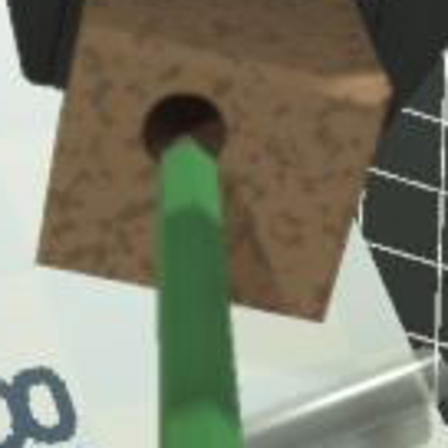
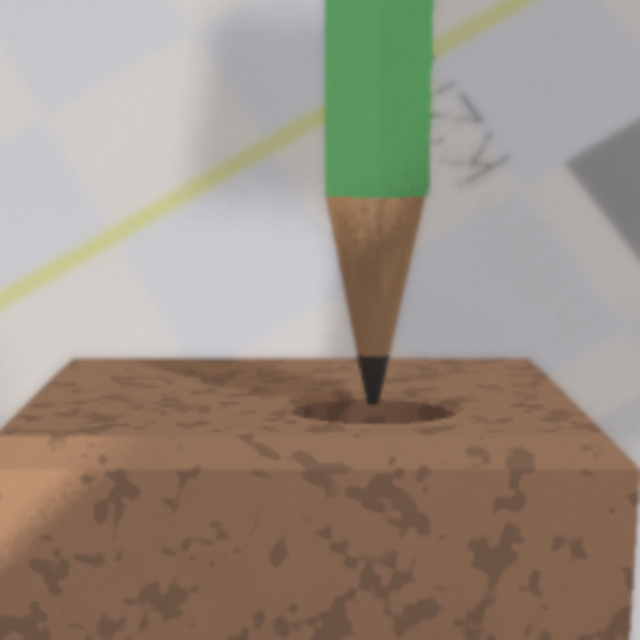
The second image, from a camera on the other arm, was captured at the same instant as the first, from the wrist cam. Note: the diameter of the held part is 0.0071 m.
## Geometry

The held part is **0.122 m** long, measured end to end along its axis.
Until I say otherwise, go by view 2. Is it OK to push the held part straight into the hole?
Yes. It's lined up and straight, so push it straight in.
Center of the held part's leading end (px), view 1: [184, 135]
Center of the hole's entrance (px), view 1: [184, 135]
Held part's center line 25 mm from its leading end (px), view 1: [188, 210]
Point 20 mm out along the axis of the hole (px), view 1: [187, 193]
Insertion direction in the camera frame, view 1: [-0.01, -0.42, 0.91]
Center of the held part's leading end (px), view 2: [372, 404]
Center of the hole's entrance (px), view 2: [372, 406]
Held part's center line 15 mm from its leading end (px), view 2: [376, 153]
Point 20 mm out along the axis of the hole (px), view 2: [377, 67]
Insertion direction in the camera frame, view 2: [0.00, 0.96, 0.27]
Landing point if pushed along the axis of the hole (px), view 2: [372, 406]
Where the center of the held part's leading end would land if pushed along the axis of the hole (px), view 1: [184, 135]
